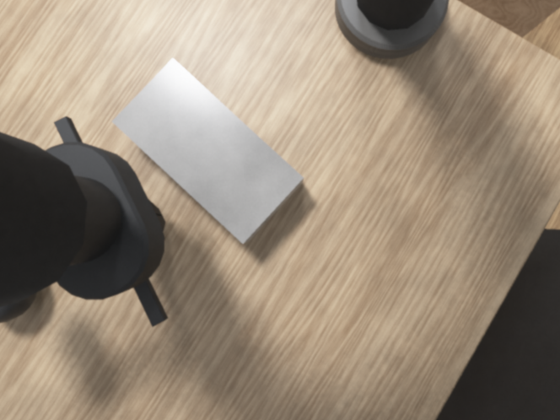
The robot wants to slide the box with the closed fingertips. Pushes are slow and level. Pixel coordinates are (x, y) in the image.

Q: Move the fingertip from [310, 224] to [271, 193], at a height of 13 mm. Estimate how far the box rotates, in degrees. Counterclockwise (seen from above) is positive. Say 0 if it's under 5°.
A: 0
